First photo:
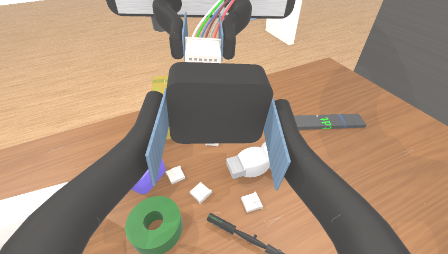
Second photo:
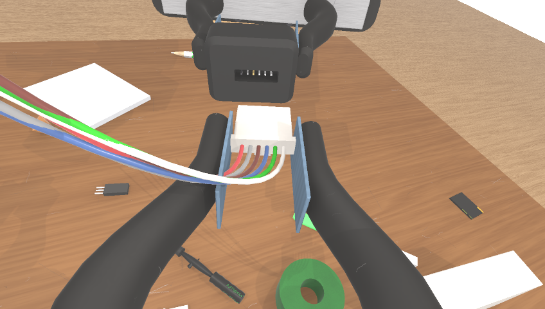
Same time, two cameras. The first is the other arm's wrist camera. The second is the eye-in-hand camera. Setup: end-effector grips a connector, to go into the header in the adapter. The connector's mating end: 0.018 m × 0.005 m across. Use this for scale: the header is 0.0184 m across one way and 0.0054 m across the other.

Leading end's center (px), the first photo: (203, 59)
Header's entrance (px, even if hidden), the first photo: (211, 92)
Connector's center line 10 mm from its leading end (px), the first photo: (203, 49)
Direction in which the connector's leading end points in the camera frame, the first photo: [0.06, 0.72, -0.69]
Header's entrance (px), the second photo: (256, 76)
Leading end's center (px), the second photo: (263, 111)
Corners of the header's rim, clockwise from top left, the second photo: (233, 69), (278, 71), (277, 82), (234, 81)
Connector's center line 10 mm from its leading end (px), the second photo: (263, 129)
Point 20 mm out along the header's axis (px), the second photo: (255, 104)
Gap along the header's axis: 25.9 mm
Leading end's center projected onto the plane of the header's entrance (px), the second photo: (263, 73)
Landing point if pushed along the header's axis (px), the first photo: (204, 89)
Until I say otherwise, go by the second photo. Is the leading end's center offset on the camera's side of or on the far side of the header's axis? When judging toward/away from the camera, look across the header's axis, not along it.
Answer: Camera's side
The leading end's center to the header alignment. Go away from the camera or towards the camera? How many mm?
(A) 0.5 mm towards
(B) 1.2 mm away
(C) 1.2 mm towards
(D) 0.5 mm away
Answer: B
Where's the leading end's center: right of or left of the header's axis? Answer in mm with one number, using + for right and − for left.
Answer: +3.0
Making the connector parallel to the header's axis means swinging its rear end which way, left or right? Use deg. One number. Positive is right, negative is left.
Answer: +1
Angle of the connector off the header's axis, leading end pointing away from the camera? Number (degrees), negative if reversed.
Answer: +2
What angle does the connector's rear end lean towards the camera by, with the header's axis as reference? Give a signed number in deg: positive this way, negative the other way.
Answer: +2
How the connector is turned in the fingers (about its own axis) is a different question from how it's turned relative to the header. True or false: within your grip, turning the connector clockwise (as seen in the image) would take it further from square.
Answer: False
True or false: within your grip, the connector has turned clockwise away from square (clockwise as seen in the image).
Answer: False
